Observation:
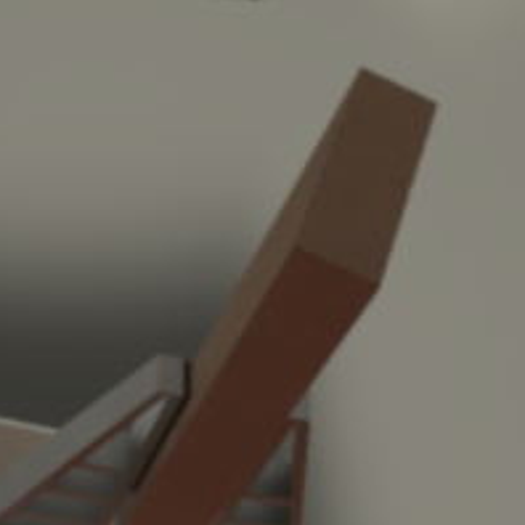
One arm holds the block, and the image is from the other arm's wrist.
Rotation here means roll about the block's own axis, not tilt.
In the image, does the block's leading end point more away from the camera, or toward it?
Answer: toward
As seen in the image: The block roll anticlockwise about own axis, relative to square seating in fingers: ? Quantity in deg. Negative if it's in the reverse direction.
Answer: -17
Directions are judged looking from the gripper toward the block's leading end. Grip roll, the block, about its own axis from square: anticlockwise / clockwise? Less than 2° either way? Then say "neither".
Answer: anticlockwise
